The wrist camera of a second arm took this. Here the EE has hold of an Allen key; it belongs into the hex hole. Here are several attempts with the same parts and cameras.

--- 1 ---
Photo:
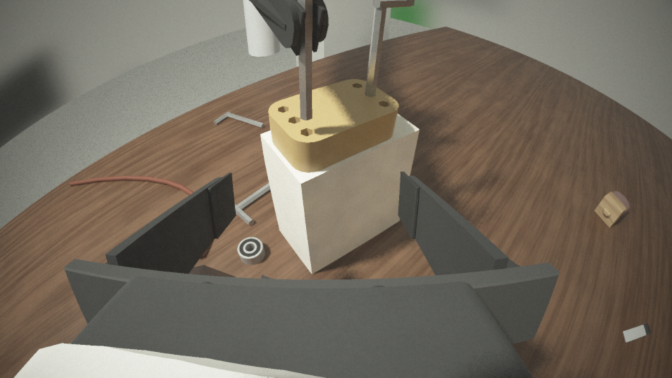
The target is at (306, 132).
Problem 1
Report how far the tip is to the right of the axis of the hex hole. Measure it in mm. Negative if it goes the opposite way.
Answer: 0.1

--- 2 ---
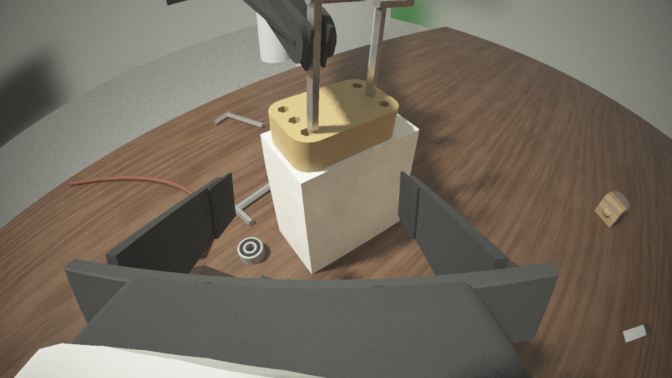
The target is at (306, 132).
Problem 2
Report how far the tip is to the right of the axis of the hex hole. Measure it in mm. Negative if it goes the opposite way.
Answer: 3.5

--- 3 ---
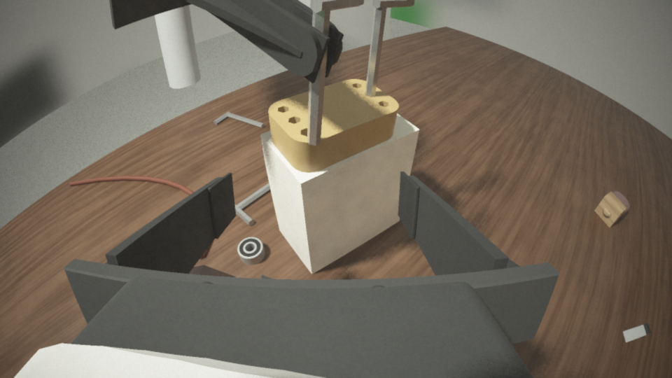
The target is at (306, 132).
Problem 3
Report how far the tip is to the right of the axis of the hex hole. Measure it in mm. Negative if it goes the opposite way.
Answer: 3.8

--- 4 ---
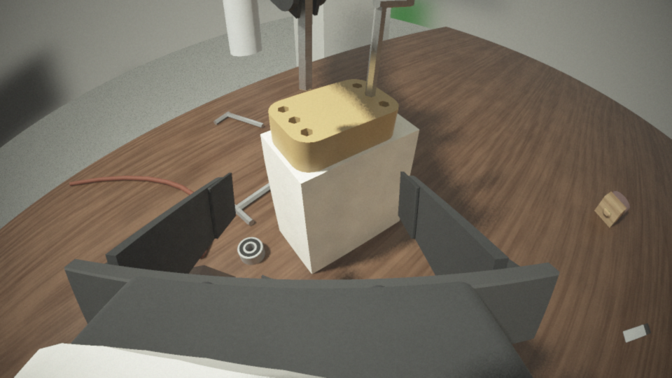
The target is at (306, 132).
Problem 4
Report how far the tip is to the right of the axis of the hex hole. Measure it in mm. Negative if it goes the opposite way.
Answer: 0.0

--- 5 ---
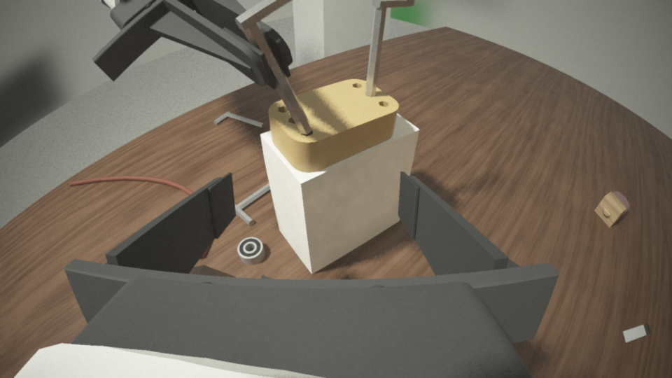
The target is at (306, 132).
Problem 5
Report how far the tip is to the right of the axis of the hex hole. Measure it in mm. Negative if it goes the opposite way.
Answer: 0.0

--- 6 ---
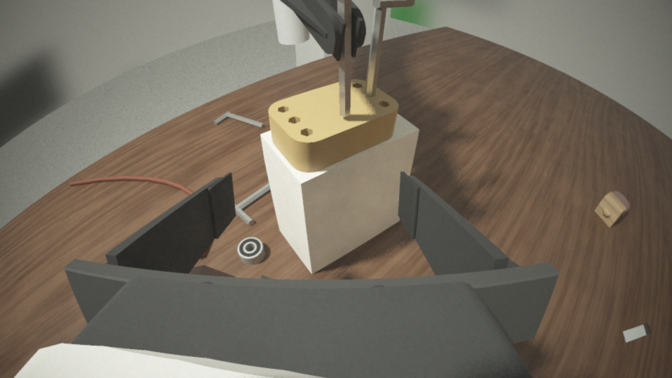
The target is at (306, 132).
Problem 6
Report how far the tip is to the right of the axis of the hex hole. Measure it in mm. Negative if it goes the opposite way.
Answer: 21.4
